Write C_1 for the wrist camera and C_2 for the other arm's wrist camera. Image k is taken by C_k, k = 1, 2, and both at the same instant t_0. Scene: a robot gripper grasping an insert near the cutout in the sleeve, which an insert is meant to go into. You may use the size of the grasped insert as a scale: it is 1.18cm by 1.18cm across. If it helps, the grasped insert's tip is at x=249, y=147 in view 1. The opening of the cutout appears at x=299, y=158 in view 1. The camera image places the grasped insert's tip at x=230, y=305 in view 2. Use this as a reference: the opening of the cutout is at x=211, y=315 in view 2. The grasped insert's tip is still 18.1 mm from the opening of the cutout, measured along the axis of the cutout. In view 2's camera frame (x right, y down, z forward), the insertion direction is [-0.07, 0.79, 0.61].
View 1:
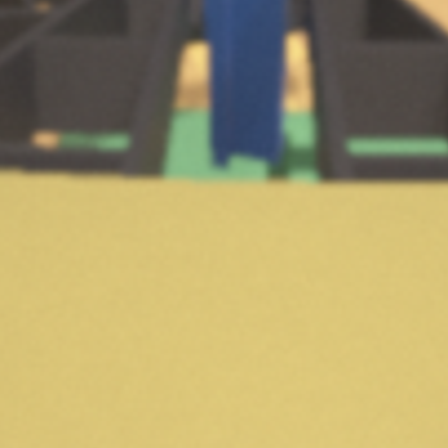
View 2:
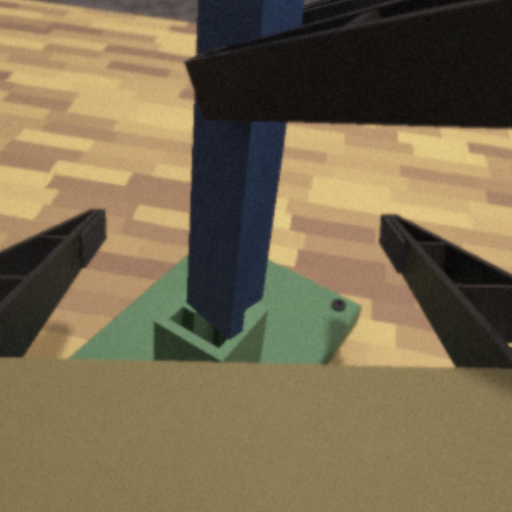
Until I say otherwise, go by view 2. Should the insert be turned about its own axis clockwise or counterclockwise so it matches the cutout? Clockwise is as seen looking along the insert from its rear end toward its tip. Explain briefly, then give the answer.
Across its tip, its midline runs from x=209, y=288 to x=252, y=324
Matched to the cutout, that would run from x=205, y=291 to x=257, y=320
So it's rolled about 12° clockwise
Final answer: counterclockwise

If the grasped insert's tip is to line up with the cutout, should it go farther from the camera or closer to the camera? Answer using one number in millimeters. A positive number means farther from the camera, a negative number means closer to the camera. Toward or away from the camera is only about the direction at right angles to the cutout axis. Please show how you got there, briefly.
View 2: tip at x=230, y=305, cutout at x=211, y=315
View 1: tip at x=249, y=147, cutout at x=299, y=158
Let g be the gap along the axis, d the offset away from view 2's camera, and s the offset to the right in view 2
s ≈ 3.7 mm
In view 2 it looks 1.9 mm out along the axis: 0.68 g + 0.74 d - 0.01 s = 1.9
In view 1 it looks -9.2 mm across the axis (right is positive): 0.82 d + 0.58 s = -9.2
Solving: g = 17.9 mm, d = -13.8 mm
Final answer: 13.8

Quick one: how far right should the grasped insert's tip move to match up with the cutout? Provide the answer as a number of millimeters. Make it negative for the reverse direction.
-3.7

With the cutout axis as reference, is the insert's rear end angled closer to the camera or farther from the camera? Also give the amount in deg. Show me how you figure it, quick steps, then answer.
If it were straight, the insert would be seen about 43° from end-on
It's seen about 43° from end-on
Its rear end leans 43 - 43 = 0°
Final answer: 0°
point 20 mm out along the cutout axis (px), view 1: x=303, y=97
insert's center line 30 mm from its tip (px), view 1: x=250, y=39
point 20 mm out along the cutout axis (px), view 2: x=216, y=247
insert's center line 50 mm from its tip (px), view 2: x=255, y=58
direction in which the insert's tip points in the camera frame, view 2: [-0.07, 0.79, 0.61]
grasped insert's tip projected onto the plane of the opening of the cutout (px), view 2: x=224, y=367
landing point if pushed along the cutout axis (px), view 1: x=248, y=201
